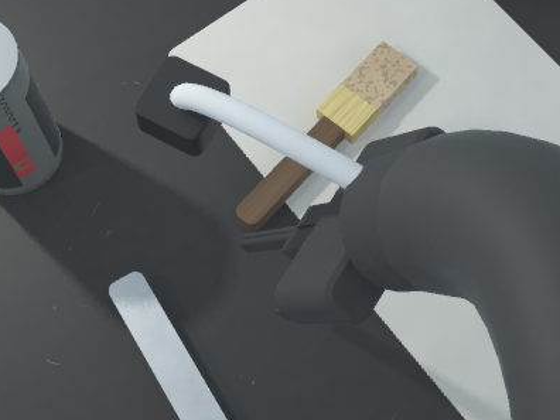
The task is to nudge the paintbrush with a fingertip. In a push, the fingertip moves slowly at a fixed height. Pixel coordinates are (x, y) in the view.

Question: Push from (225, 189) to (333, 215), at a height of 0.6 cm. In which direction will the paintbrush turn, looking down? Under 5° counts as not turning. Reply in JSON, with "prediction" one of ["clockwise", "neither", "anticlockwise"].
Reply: {"prediction": "anticlockwise"}
